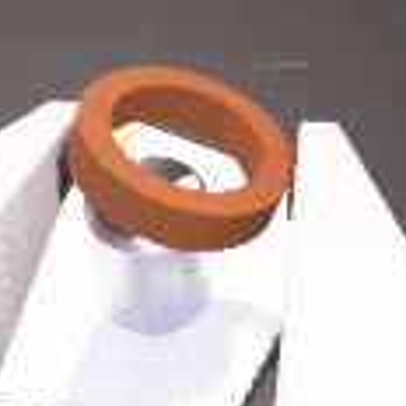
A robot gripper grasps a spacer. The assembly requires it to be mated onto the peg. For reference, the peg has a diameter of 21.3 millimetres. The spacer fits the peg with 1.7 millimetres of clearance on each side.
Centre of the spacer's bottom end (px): [173, 172]
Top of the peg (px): [146, 196]
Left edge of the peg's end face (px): [91, 202]
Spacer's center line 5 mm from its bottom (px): [182, 149]
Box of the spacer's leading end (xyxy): [65, 103, 276, 253]
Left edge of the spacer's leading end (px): [65, 153]
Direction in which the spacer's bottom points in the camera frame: [-0.32, 0.77, 0.55]
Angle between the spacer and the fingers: 84.5 degrees
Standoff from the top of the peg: 9.0 mm
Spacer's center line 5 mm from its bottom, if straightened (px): [171, 151]
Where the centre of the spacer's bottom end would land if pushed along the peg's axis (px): [176, 207]
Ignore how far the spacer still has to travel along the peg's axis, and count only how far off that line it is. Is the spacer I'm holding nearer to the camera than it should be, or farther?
It's nearer than it should be.
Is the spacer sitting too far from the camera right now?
No
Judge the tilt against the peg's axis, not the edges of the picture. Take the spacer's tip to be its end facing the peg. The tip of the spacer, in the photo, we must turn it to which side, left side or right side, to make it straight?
right
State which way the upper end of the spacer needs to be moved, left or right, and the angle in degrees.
Left, 20.4 degrees
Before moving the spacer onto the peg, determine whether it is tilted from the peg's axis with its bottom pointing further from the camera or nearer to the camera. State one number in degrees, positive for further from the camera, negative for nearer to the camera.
-8.3
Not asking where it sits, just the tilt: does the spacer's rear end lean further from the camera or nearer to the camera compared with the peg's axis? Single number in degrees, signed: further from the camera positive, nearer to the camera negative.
8.3
